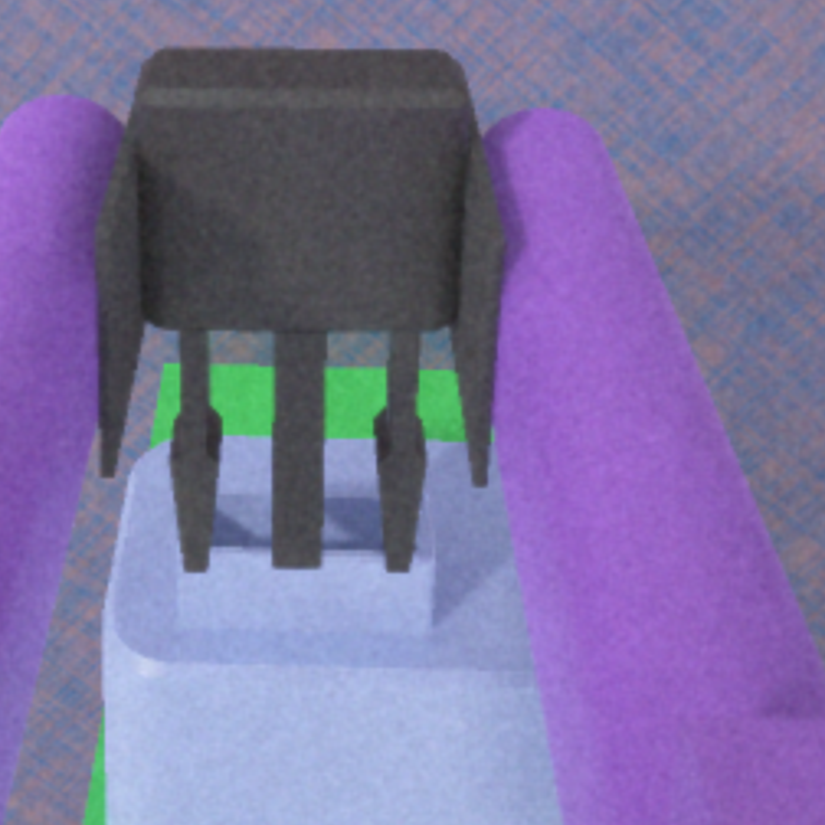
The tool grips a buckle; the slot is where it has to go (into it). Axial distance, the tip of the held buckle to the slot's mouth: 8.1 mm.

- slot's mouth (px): [307, 522]
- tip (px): [297, 544]
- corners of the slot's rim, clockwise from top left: [197, 494], [418, 499], [423, 552], [191, 546]
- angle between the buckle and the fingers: 89.5°
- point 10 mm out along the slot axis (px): [310, 437]
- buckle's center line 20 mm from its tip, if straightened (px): [302, 350]
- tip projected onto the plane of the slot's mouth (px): [294, 617]

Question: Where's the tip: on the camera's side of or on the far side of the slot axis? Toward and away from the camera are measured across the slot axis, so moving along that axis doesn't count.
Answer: camera's side

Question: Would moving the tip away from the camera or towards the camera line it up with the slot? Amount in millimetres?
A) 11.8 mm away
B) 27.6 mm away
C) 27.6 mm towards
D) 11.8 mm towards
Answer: A

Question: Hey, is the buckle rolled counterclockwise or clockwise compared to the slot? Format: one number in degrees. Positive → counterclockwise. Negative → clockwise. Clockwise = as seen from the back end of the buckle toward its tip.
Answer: 1.0
